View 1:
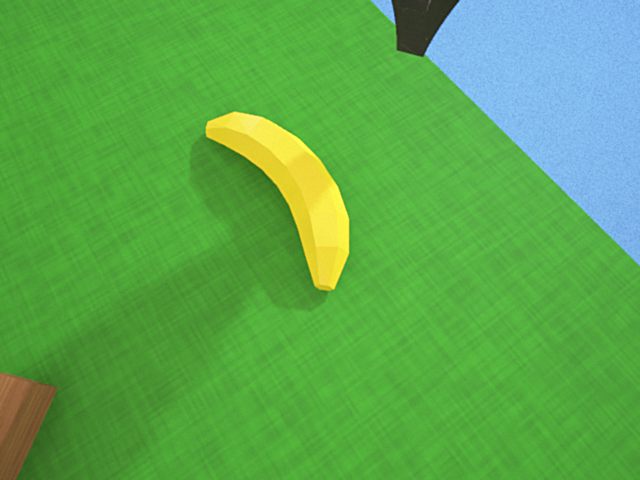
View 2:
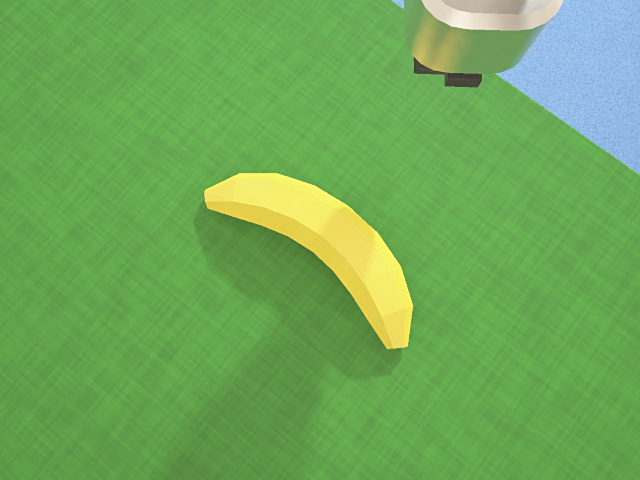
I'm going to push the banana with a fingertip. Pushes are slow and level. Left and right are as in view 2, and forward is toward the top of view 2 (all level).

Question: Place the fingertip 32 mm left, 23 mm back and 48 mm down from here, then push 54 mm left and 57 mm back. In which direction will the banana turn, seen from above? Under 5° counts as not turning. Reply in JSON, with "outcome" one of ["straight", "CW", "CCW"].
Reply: {"outcome": "CCW"}
